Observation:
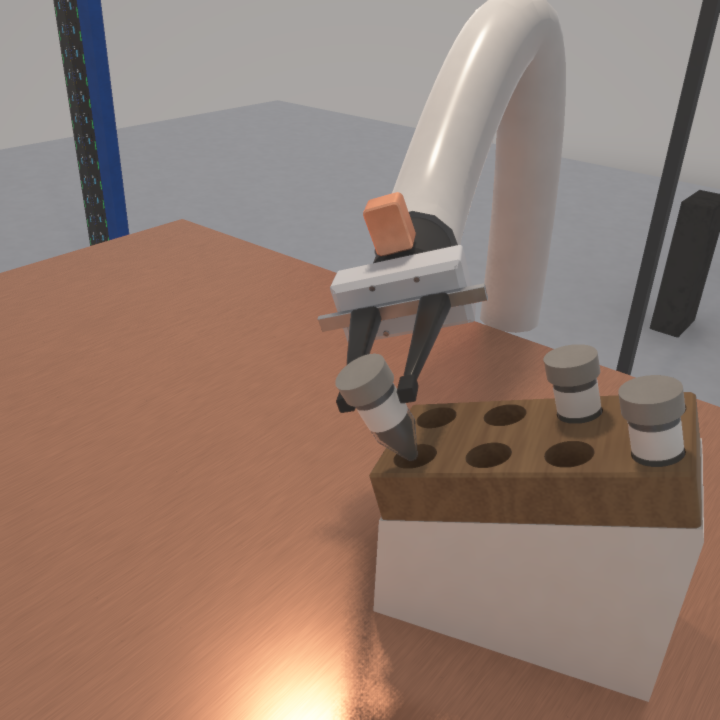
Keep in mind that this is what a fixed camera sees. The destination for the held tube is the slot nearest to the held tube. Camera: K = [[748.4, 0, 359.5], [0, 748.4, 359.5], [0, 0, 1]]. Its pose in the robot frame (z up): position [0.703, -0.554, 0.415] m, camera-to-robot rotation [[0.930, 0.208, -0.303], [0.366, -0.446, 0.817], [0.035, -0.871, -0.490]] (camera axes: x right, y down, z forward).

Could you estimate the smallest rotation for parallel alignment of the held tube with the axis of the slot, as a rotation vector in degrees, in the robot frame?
[-11, 9, -4]
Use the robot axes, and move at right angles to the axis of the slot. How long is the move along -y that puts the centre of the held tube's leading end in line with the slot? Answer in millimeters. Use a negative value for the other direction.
-6.4
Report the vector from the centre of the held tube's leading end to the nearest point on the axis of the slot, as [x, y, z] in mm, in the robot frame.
[-1.2, 6.4, -0.4]
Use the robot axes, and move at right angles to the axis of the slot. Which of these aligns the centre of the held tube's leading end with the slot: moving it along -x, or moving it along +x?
-x
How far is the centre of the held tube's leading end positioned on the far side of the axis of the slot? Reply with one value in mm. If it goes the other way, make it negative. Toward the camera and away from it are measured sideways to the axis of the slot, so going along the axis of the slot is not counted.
-6.3
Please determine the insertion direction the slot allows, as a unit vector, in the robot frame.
[0.31, 0.00, -0.95]
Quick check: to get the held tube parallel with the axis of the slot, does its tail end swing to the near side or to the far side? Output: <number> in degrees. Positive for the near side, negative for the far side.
-7
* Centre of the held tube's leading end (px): [412, 457]
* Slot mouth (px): [415, 456]
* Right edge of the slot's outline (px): [436, 450]
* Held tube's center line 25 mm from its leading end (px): [395, 429]
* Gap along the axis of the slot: 3.3 mm
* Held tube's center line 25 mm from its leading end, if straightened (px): [403, 423]
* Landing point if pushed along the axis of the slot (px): [413, 461]
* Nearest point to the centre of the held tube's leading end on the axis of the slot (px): [413, 451]
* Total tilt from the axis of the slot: 15°
